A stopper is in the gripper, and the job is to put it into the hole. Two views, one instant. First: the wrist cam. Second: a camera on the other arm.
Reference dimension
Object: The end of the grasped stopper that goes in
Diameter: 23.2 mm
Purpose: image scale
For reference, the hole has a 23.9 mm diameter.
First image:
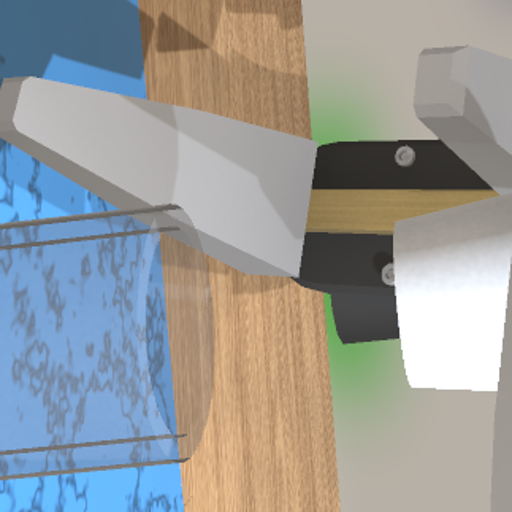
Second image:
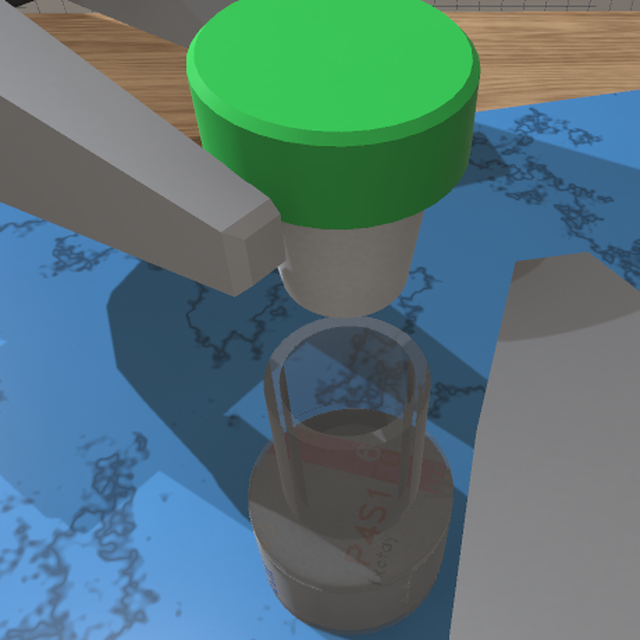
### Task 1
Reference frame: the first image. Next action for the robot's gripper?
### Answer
It's lined up and straight, so slide it straight in.
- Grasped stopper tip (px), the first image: (404,302)
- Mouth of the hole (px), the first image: (180,328)
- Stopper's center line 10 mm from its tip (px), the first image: (489,293)
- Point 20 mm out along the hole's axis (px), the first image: (346,310)
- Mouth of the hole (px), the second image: (348,378)
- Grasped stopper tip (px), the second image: (345,270)
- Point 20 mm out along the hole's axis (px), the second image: (345,302)
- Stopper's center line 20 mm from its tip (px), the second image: (340,160)
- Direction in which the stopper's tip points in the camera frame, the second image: [-0.07, 0.62, 0.78]
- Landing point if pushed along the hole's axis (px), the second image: (349,376)
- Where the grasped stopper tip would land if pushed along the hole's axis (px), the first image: (179,326)
